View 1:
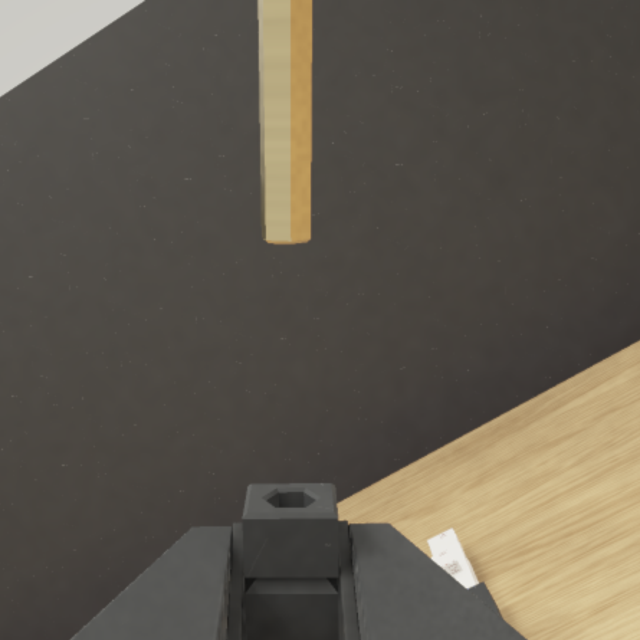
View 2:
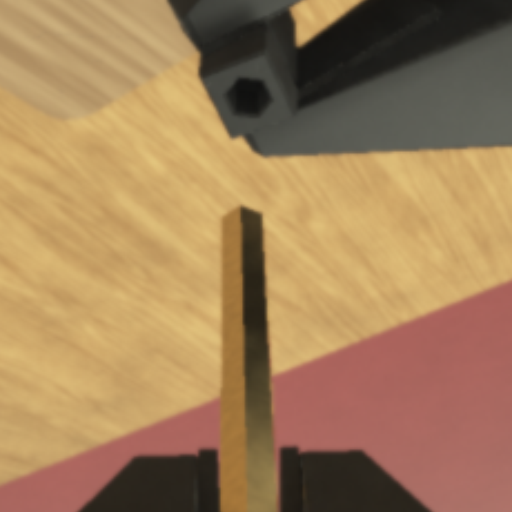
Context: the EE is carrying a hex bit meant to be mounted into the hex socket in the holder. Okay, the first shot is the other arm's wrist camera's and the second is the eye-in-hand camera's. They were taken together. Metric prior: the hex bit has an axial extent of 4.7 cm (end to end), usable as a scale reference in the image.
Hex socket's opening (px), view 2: (248, 97)
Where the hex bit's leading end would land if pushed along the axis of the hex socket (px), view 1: (289, 497)
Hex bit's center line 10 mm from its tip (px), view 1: (285, 110)
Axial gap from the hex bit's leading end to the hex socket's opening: 23 mm
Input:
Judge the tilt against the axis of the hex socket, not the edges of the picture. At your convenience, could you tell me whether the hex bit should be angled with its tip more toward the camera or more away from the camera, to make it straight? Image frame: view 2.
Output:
Toward
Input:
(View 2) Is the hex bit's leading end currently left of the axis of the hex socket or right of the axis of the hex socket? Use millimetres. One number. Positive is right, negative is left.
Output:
0
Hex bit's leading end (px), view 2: (243, 223)
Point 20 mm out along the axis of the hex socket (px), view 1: (287, 276)
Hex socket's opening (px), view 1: (290, 497)
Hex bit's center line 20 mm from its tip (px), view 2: (246, 365)
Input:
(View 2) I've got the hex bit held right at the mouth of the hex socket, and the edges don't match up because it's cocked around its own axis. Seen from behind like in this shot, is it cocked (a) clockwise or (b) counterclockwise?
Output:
a
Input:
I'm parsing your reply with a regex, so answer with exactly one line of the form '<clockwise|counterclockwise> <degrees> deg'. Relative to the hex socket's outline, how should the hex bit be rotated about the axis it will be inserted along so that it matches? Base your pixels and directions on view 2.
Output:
counterclockwise 17.9 deg
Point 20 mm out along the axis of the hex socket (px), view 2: (242, 204)
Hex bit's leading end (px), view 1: (285, 241)
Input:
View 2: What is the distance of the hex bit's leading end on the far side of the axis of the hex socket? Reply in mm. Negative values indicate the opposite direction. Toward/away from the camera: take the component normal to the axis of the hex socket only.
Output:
0
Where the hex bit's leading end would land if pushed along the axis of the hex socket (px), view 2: (249, 98)
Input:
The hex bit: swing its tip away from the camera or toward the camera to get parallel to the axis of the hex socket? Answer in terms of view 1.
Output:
Toward
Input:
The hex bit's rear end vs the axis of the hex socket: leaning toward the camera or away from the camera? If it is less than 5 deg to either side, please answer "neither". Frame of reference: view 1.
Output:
neither
